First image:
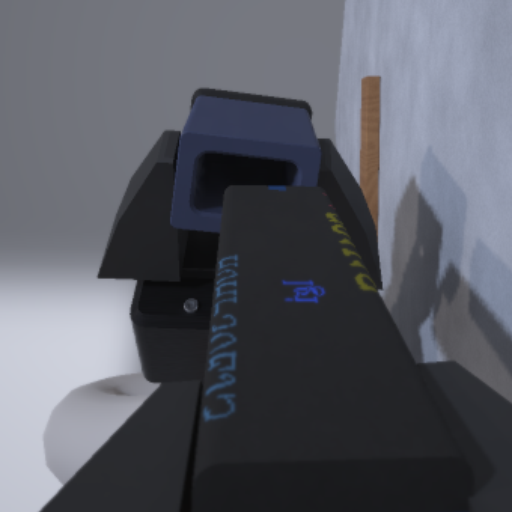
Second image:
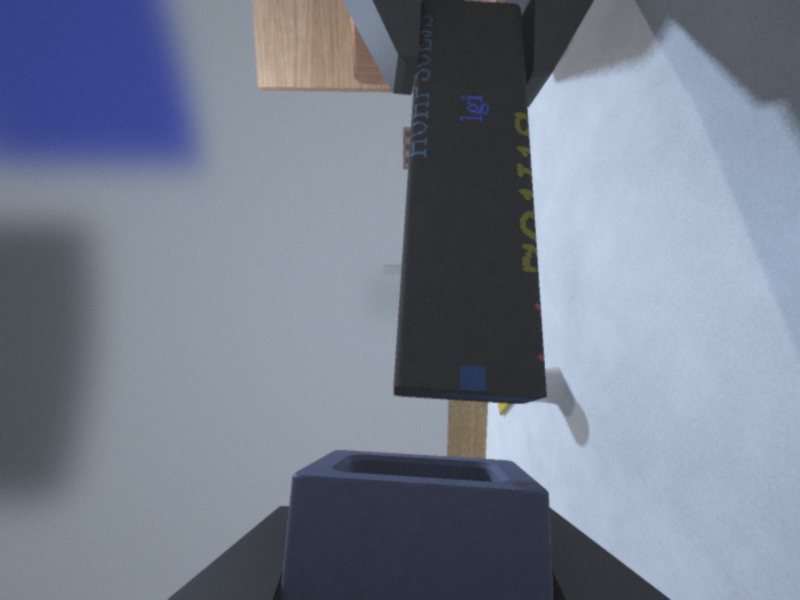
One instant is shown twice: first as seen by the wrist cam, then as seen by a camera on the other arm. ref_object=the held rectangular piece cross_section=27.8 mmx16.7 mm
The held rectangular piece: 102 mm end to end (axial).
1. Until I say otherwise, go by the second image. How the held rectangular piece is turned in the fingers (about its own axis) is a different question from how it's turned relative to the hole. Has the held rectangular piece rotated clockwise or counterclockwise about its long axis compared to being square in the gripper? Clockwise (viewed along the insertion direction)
Clockwise
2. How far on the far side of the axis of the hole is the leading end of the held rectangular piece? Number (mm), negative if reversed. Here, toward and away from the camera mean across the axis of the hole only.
-1.4
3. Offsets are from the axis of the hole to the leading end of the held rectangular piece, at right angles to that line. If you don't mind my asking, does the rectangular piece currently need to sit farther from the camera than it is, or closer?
farther
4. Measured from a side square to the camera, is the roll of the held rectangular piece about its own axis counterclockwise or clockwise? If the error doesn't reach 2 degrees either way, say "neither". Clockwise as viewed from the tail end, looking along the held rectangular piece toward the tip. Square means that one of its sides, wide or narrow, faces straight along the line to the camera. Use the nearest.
Counterclockwise
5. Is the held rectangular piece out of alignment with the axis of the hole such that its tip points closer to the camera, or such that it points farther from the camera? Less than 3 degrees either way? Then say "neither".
Closer
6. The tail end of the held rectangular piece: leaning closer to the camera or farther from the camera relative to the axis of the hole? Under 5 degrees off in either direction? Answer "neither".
Farther
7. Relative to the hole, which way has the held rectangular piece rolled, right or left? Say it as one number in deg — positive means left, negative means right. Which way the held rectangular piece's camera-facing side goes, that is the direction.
-5
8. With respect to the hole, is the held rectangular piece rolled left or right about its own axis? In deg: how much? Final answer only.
Right, 5 degrees
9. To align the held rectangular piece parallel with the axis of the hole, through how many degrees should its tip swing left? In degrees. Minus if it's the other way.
0
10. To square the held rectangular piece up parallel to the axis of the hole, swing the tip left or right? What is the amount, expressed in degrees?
0 degrees
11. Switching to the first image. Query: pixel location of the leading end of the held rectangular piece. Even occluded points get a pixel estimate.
(274, 216)
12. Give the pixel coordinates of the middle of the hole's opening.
(245, 188)
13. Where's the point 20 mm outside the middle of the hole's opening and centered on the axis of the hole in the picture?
(244, 217)
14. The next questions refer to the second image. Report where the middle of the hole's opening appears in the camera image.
(419, 466)
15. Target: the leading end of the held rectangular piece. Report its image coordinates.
(464, 395)
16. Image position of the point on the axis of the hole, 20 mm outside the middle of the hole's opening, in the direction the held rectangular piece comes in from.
(423, 361)
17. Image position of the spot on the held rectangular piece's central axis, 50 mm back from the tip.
(465, 183)
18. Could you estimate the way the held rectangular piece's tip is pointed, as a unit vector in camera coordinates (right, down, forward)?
[-0.06, 0.94, -0.35]
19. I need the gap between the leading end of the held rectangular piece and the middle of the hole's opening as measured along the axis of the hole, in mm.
13.6 mm
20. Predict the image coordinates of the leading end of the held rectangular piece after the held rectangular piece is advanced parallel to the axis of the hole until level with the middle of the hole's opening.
(463, 470)
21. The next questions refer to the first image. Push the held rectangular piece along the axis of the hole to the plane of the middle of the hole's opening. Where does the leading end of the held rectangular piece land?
(273, 196)
